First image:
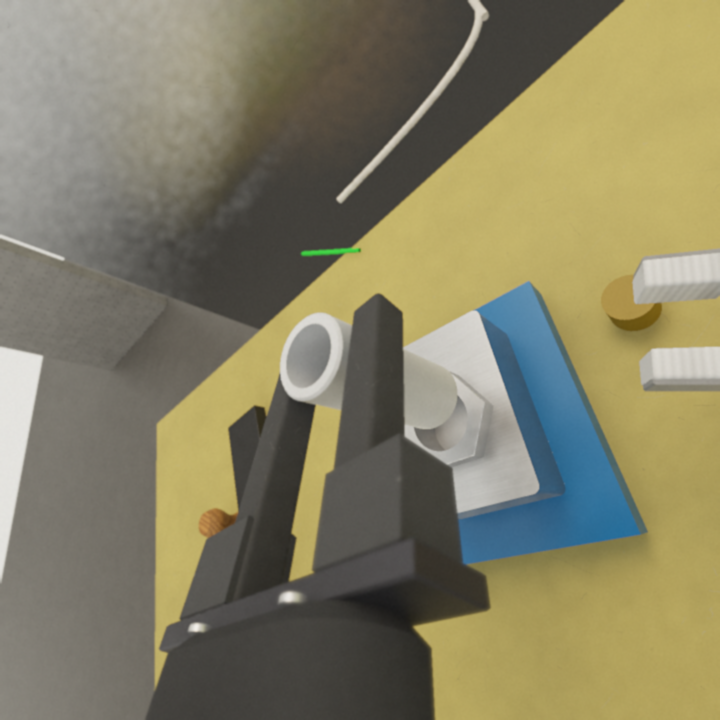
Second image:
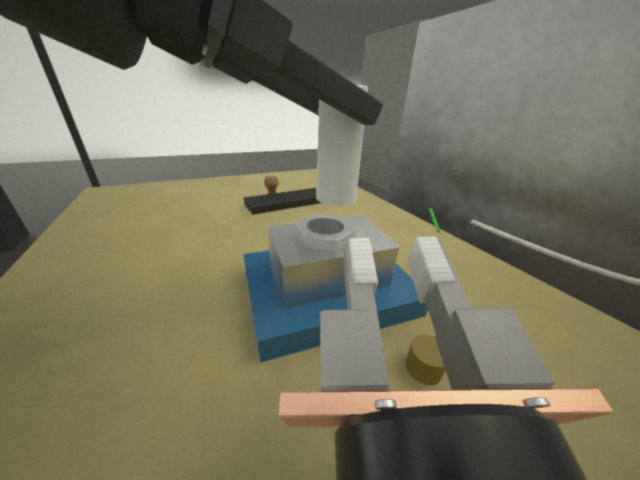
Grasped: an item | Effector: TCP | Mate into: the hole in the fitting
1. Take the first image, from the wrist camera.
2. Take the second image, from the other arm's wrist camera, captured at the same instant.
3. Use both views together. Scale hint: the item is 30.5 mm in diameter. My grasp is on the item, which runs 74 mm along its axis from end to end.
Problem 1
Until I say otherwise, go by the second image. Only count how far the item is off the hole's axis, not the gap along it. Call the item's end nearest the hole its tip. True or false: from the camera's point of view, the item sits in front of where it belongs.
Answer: True
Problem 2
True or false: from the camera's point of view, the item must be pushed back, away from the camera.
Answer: True
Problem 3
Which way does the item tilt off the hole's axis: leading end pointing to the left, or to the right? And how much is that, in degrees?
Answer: 0 deg
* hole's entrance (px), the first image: (439, 419)
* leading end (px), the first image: (427, 395)
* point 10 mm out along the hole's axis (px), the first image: (429, 416)
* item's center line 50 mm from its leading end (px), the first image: (355, 371)
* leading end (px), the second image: (336, 198)
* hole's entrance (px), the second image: (325, 225)
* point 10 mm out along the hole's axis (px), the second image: (325, 215)
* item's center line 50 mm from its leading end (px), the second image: (340, 127)
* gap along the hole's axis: 29.0 mm
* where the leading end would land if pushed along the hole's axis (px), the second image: (333, 231)
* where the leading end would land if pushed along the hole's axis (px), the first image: (458, 406)
